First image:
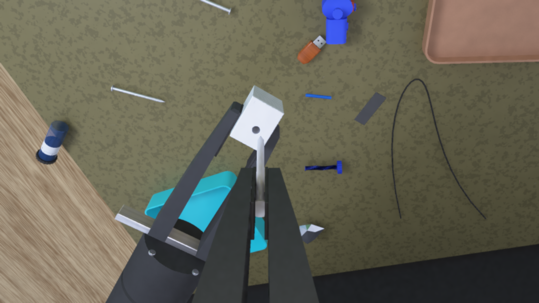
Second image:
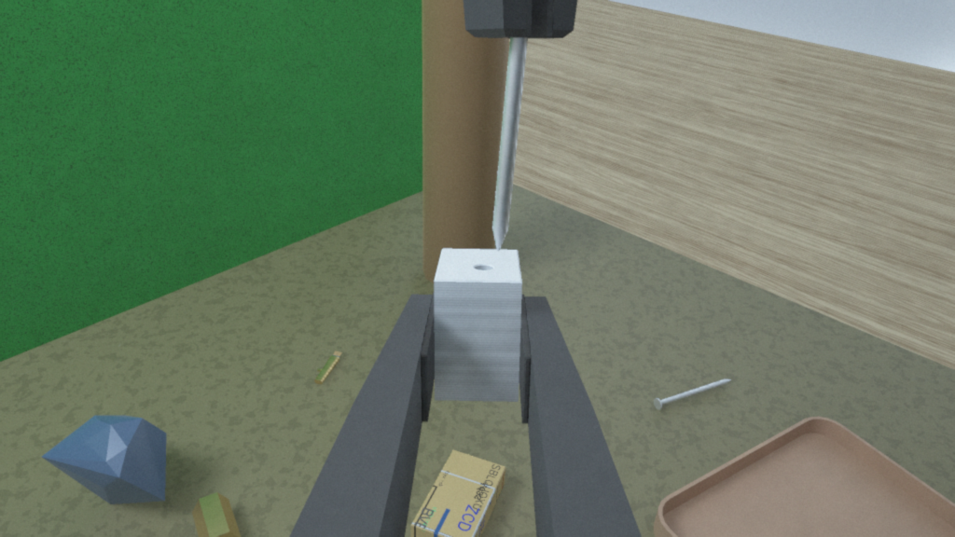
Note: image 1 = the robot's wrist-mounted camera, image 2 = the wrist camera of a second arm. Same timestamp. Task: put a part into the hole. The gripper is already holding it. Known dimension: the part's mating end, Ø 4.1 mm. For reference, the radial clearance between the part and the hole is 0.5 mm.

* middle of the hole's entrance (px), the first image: x=256, y=130
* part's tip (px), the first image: x=260, y=136
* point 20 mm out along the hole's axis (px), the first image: x=255, y=141
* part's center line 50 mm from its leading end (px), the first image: x=260, y=180
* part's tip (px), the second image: x=498, y=250
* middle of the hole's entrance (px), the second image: x=483, y=266
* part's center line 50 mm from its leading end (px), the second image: x=517, y=51
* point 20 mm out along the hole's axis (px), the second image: x=484, y=192
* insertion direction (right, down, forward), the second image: [-0.01, 0.96, 0.29]
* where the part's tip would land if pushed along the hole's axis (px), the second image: x=497, y=267
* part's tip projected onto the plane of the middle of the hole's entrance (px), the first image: x=260, y=133

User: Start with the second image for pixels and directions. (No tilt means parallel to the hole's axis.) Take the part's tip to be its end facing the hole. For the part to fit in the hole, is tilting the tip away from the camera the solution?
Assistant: No

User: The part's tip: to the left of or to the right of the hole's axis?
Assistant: right

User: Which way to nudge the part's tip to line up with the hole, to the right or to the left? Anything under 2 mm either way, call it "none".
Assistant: left

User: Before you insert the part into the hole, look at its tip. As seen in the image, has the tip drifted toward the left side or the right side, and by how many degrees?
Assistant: The left side, 4.0 degrees

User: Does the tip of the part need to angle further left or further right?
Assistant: Further right
